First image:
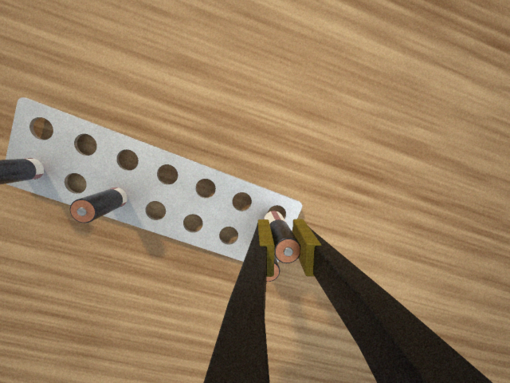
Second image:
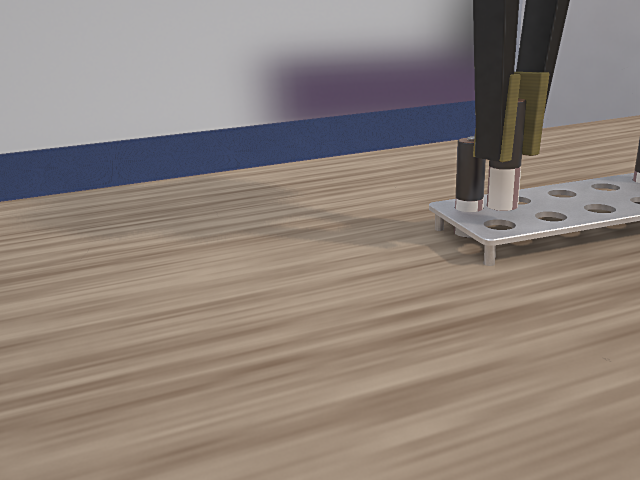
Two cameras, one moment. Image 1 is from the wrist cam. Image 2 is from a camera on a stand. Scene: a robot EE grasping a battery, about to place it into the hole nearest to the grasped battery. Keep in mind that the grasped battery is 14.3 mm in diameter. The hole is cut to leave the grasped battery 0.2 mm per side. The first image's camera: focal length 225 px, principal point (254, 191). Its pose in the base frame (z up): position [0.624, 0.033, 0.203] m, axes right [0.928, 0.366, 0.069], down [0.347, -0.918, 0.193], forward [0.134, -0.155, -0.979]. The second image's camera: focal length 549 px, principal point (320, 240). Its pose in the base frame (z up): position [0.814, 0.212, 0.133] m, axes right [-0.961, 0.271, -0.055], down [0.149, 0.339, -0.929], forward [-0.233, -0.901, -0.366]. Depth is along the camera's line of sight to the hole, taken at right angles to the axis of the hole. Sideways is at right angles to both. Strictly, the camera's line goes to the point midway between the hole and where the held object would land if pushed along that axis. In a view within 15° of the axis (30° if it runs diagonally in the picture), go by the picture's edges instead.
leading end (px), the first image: (273, 220)
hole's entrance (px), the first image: (276, 214)
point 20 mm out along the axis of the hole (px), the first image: (281, 223)
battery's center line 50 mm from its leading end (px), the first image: (287, 251)
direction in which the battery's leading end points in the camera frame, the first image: [-0.07, -0.19, 0.98]
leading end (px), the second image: (502, 206)
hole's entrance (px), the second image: (499, 224)
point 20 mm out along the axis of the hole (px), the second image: (502, 184)
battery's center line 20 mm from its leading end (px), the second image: (504, 165)
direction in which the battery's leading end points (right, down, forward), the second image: [0.06, 0.93, 0.37]
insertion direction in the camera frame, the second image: [0.06, 0.93, 0.37]
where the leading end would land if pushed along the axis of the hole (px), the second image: (501, 221)
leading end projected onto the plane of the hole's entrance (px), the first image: (271, 217)

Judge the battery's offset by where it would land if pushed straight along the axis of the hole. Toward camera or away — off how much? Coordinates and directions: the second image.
4 mm away from the camera.

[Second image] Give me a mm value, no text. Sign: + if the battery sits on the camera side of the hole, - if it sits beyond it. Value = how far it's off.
-4

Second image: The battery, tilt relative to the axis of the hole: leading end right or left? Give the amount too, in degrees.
0°

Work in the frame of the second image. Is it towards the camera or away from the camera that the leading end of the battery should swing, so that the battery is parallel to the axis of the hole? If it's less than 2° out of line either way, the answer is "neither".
neither
